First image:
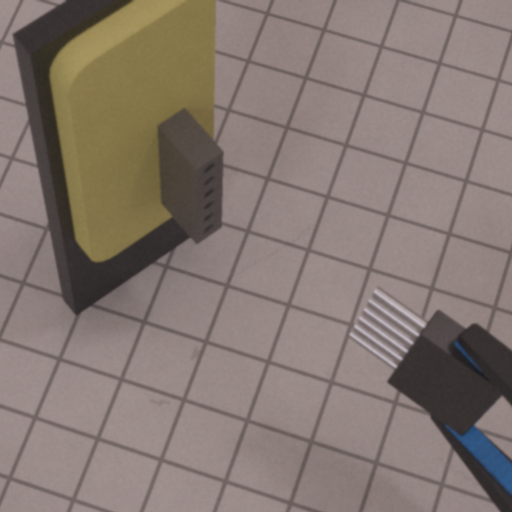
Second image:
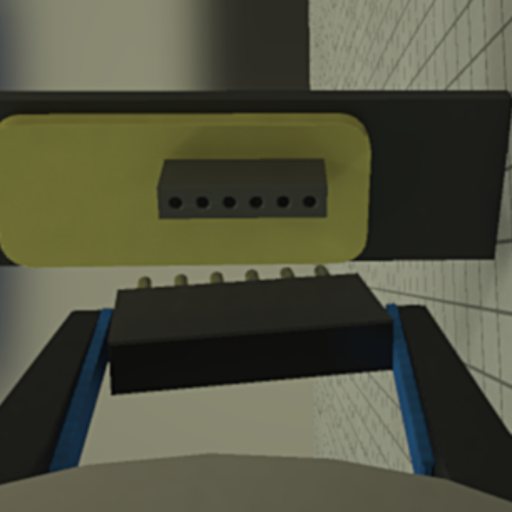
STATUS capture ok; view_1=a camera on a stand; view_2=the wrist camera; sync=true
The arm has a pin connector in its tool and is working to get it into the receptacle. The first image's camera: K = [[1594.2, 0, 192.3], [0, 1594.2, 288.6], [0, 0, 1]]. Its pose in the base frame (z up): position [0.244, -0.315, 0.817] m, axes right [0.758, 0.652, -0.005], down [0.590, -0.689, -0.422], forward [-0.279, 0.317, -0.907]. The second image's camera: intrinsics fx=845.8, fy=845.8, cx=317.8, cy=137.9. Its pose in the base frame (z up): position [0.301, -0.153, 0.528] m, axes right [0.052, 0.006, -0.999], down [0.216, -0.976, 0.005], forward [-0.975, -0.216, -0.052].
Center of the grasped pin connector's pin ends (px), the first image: x=362, y=312
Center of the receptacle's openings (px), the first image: x=209, y=200
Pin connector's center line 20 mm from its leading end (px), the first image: x=447, y=373
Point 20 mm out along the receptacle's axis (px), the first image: x=271, y=271
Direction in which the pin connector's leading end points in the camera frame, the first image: [-0.80, -0.58, 0.14]
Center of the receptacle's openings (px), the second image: x=243, y=203
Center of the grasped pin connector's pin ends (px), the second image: x=234, y=276
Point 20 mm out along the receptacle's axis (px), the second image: x=239, y=260
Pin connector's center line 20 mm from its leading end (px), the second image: x=247, y=325
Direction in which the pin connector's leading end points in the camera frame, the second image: [-0.18, -0.14, 0.98]
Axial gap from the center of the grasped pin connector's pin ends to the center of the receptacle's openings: 38 mm
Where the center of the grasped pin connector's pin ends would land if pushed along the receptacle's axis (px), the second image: x=242, y=163
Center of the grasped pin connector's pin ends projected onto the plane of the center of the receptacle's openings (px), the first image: x=242, y=177

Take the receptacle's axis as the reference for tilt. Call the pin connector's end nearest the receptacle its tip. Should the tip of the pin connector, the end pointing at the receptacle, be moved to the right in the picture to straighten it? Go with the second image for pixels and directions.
Yes

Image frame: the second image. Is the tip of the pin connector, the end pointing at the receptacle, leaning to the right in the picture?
No

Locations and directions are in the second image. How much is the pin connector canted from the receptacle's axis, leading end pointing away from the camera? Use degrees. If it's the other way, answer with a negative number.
17.0

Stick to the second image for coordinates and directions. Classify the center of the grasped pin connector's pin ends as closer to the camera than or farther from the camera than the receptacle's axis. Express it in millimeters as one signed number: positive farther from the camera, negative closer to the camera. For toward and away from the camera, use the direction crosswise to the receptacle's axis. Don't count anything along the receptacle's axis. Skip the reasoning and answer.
-8

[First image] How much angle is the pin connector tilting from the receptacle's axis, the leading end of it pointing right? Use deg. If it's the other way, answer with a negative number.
-13.0

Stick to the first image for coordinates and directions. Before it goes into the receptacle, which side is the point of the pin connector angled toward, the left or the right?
It's angled toward the left.
